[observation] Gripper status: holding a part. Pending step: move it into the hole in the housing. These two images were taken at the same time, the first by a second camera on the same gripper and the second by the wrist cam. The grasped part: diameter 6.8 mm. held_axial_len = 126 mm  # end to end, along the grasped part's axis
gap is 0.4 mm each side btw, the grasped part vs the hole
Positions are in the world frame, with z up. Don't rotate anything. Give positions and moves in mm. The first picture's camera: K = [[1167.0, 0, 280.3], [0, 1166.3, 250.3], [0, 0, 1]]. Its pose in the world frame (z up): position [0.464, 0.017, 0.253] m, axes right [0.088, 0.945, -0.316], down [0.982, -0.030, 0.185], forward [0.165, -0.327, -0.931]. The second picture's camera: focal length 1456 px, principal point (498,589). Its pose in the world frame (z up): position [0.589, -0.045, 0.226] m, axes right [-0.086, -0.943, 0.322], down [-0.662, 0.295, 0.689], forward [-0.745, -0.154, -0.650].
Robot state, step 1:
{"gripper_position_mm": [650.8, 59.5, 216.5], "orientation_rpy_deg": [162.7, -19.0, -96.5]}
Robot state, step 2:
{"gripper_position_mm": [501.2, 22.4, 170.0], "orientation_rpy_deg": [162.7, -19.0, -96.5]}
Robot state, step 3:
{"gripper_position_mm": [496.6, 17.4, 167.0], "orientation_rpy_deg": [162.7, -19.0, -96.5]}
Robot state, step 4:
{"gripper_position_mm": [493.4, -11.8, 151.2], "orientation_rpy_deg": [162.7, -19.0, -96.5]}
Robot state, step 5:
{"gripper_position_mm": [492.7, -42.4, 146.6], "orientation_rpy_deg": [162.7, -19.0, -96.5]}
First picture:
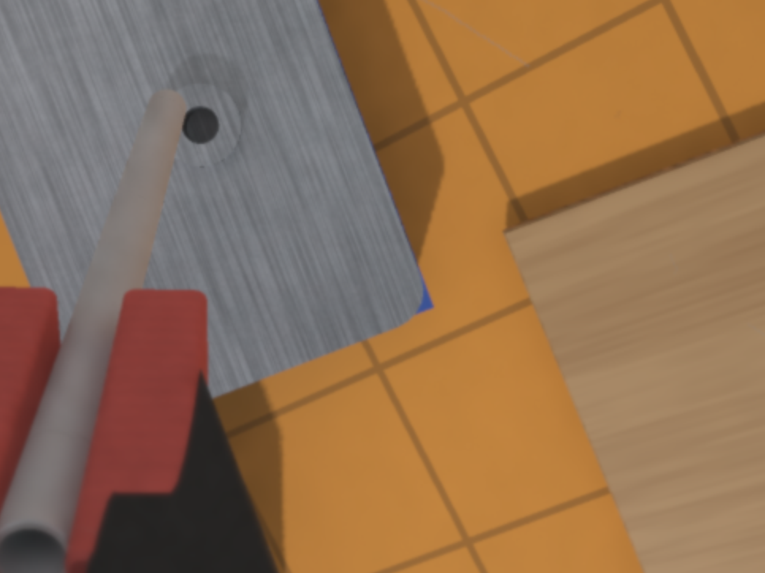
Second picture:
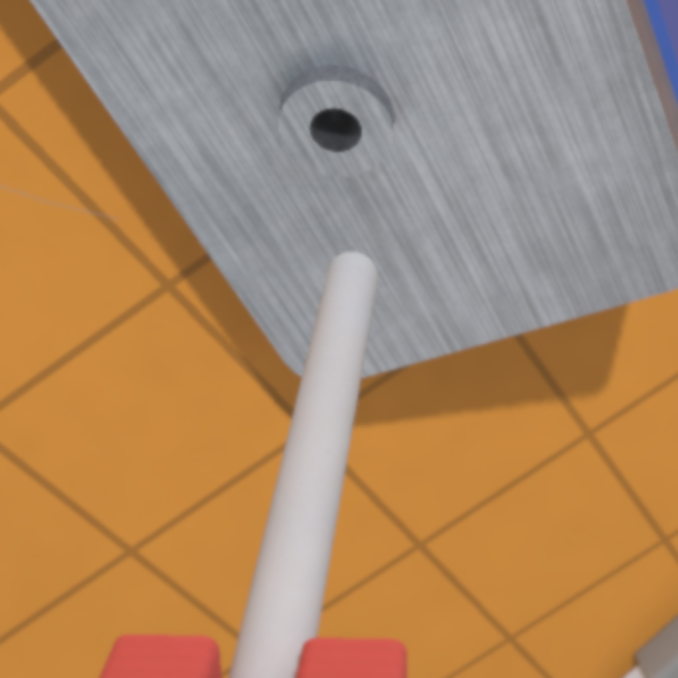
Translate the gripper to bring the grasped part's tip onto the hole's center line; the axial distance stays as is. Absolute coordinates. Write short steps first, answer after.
Now at [492.7, -42.4, 146.6]
Move by [2.2, 3.6, -1.0]
x: 492.7 + 2.2 = 494.9
y: -42.4 + 3.6 = -38.8
z: 146.6 - 1.0 = 145.6
Answer: [494.9, -38.8, 145.6]
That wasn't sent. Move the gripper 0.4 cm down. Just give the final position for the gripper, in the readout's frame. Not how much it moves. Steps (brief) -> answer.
Now at [492.7, -42.4, 146.6]
Move by [0.0, 0.0, -4.0]
x: 492.7 + 0.0 = 492.7
y: -42.4 + 0.0 = -42.4
z: 146.6 - 4.0 = 142.6
Answer: [492.7, -42.4, 142.6]
